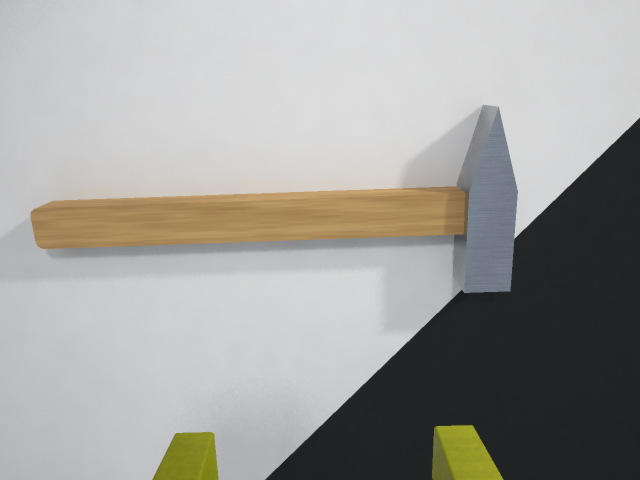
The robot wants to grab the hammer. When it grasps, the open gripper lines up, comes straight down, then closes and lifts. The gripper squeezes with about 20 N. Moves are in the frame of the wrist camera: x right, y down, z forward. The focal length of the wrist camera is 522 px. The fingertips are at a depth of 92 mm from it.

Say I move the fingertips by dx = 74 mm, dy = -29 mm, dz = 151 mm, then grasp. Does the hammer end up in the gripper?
Yes

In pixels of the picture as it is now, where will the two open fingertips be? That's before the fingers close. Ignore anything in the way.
(440, 259) and (522, 257)

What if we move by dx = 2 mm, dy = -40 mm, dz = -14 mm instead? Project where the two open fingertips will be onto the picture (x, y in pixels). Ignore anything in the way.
(208, 226) and (464, 219)

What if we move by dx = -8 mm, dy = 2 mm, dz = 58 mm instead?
(227, 382) and (360, 379)

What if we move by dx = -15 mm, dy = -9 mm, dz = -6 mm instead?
(118, 419) and (351, 413)

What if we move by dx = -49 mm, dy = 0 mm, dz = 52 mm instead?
(75, 379) and (213, 375)

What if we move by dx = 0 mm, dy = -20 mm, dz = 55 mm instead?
(255, 305) and (390, 302)

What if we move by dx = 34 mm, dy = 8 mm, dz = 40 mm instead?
(381, 424) and (532, 420)
